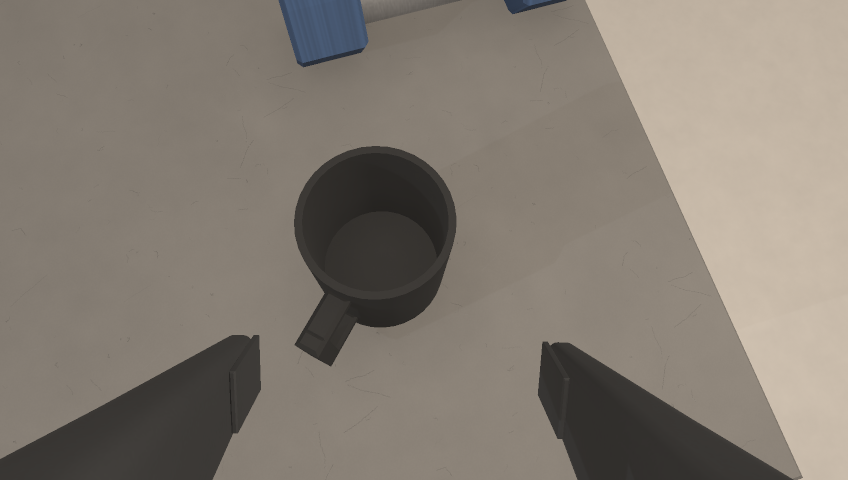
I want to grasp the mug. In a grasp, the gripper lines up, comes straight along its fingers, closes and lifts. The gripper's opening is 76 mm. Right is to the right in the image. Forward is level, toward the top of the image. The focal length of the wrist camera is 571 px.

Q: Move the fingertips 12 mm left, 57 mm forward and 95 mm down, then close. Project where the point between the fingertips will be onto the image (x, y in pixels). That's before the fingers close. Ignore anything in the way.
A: [376, 255]

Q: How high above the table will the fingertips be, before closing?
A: 68 mm

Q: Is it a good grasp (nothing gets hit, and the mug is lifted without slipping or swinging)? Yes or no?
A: Yes
